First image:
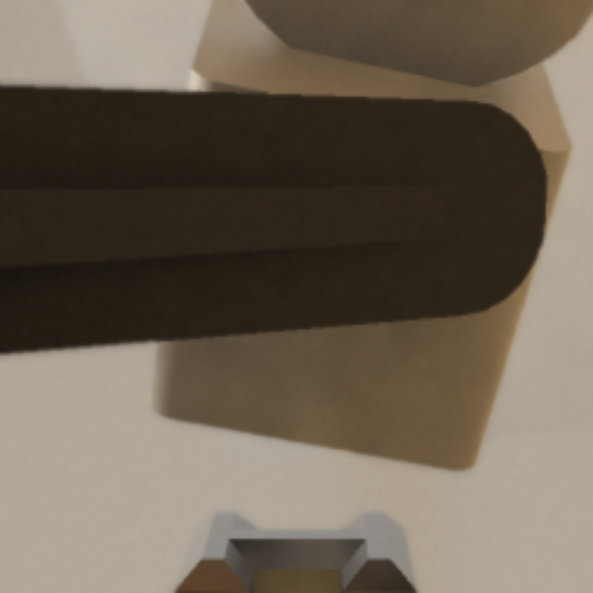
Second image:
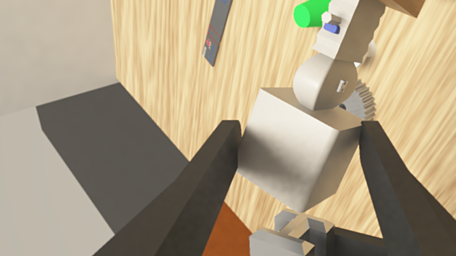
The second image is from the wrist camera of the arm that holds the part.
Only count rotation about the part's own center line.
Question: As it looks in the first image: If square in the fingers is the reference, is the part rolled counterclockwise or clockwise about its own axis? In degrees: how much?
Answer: 28 deg clockwise

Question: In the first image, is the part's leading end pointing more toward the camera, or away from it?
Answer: away

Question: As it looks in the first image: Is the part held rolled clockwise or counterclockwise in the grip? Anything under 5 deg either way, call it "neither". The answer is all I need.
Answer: clockwise

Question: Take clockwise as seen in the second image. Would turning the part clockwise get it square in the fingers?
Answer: no

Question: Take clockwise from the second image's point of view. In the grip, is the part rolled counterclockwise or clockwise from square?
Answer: clockwise
